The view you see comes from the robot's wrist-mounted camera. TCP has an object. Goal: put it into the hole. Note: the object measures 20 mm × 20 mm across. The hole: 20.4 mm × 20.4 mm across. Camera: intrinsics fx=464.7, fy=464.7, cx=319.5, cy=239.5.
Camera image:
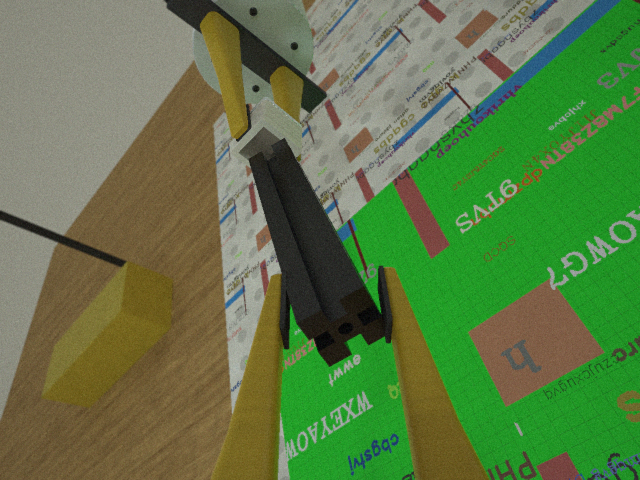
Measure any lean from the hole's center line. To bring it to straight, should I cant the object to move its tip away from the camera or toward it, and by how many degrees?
Tip toward the camera, 14°

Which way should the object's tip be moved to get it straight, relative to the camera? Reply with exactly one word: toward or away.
toward

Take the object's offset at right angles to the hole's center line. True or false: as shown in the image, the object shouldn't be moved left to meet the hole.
False

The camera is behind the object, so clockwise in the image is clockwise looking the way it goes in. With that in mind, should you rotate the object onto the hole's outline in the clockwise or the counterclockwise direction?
Rotate it in the counterclockwise direction.

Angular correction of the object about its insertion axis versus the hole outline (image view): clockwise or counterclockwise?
counterclockwise

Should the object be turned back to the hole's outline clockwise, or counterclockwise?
counterclockwise

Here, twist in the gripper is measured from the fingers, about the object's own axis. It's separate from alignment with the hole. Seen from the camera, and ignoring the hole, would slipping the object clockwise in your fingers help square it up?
Yes

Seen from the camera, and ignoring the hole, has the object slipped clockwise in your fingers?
No

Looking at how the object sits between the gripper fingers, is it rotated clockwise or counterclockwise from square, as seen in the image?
Counterclockwise

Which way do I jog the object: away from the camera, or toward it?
away

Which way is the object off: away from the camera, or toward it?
toward

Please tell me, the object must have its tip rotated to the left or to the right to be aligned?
To the right.

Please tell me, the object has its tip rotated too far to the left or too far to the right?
Too far to the left.

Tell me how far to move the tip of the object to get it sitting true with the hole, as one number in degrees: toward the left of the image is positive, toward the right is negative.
-10°
